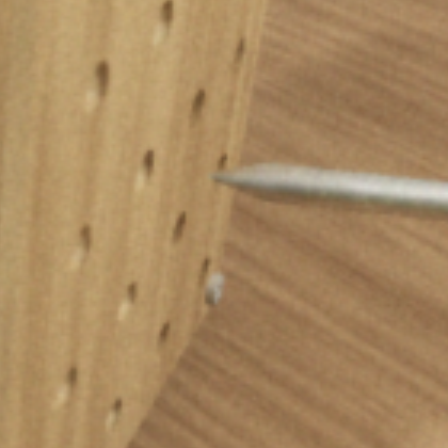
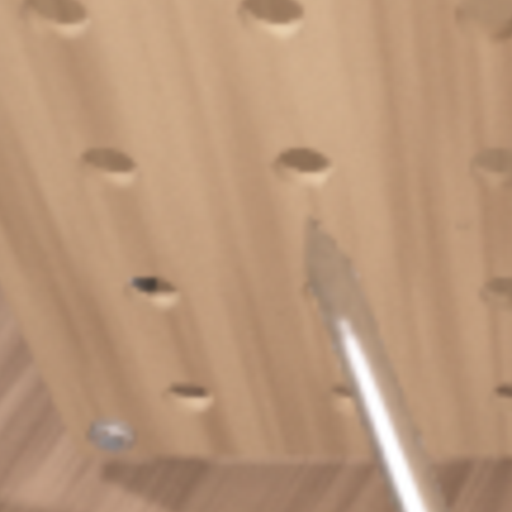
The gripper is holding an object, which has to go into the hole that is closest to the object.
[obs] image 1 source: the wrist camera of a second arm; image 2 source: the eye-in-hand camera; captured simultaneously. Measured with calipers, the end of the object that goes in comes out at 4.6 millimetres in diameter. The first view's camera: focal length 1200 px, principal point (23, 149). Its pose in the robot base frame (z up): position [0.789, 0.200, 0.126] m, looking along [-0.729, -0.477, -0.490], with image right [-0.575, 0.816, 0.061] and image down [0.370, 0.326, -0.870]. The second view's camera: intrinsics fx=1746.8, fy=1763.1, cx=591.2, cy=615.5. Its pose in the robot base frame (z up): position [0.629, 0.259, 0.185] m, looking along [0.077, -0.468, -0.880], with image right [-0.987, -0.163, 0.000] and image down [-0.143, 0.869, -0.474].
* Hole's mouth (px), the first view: (144, 173)
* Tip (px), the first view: (207, 175)
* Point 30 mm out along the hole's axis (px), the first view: (398, 246)
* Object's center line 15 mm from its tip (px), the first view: (336, 189)
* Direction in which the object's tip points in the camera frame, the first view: [-0.99, -0.11, 0.04]
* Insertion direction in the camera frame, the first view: [-0.90, -0.26, 0.35]
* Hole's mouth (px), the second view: (303, 169)
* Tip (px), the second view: (310, 218)
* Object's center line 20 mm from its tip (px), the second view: (371, 380)
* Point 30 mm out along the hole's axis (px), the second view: (277, 423)
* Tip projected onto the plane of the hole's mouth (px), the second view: (315, 160)
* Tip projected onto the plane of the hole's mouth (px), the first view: (149, 159)

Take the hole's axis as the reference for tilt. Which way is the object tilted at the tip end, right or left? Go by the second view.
Left

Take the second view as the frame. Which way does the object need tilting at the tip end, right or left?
Right

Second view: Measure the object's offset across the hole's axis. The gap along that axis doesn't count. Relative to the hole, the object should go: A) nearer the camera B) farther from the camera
B

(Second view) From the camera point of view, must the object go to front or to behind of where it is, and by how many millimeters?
To behind, 2 mm

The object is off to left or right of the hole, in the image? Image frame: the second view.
Right
